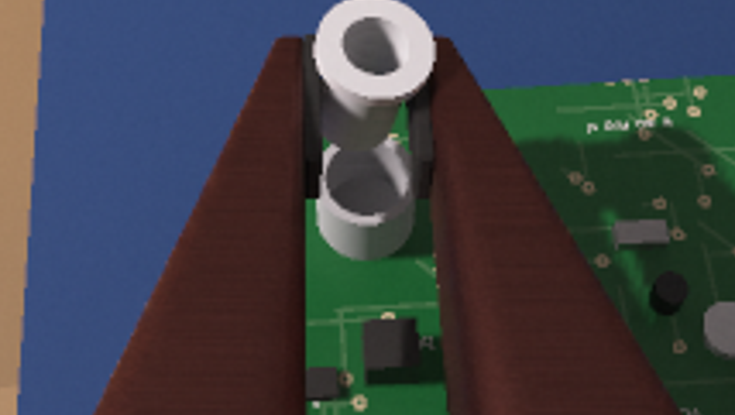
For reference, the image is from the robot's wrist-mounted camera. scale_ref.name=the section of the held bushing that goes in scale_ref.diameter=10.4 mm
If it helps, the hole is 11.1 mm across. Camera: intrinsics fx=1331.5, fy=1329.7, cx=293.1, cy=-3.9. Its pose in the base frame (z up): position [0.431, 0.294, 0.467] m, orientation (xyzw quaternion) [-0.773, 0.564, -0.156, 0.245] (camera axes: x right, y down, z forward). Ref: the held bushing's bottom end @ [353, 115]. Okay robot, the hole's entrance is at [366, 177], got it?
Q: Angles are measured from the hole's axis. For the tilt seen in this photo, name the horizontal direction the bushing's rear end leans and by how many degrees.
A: Right, 8°
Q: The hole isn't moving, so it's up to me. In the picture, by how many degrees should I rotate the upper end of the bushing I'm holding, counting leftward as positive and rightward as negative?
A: 8°
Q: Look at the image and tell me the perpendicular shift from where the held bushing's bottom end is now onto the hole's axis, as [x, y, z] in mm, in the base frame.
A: [-2.7, -2.6, 0.0]
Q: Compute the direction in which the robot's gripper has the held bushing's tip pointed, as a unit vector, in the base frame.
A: [-0.04, 0.14, -0.99]
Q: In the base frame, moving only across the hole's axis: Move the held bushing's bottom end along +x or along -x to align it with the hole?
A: -x
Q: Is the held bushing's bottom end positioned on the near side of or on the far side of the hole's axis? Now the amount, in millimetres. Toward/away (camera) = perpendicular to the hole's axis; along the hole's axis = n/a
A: far side, 3 mm
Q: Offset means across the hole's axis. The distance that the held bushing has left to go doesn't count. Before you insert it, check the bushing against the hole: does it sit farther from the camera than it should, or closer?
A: Farther
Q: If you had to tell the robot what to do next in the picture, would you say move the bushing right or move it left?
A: I'd say move it right.
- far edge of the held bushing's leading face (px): [354, 79]
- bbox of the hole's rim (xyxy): [325, 140, 407, 215]
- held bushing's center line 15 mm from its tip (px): [372, 55]
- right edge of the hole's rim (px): [407, 178]
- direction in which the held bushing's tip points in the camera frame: [-0.11, 0.54, 0.83]
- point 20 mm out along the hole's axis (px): [368, 104]
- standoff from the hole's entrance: 11 mm
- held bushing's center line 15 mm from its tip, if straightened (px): [354, 54]
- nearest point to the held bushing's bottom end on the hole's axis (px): [367, 138]
